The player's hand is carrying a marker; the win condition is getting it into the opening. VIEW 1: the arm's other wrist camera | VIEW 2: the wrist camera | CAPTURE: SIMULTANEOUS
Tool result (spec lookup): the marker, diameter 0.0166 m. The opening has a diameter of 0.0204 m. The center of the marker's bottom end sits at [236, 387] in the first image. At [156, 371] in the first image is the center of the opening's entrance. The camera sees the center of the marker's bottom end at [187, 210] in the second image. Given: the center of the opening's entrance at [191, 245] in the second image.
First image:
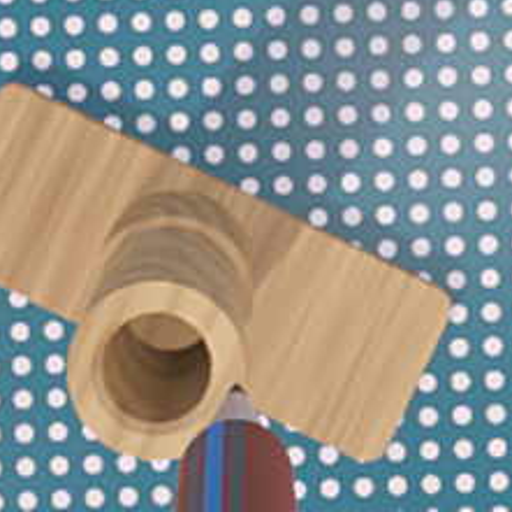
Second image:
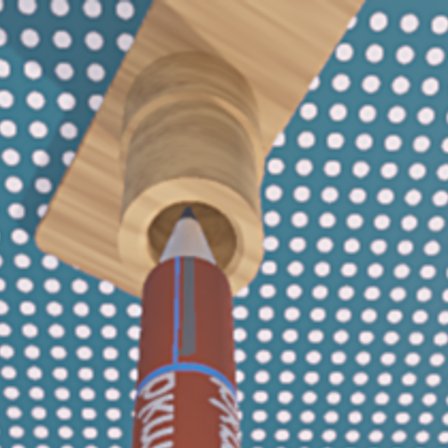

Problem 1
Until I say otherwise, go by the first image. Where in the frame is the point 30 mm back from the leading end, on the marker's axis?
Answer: [236, 467]
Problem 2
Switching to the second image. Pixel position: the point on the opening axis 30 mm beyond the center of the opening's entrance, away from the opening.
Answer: [191, 320]
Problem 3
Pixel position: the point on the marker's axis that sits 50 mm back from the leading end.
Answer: [186, 348]
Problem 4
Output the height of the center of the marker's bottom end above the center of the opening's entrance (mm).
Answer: 11.6 mm
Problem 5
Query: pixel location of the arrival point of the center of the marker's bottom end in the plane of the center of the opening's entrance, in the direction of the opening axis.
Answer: [188, 184]
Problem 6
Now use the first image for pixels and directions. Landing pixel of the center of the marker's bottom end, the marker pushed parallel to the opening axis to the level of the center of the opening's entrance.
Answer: [237, 363]
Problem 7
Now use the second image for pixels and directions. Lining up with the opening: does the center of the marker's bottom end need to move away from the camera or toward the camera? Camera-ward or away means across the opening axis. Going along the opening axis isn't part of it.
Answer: Away
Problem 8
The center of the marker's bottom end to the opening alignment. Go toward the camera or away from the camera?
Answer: Away
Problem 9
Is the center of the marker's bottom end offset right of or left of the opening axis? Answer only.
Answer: Left
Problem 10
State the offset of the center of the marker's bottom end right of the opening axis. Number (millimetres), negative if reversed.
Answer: -0.8
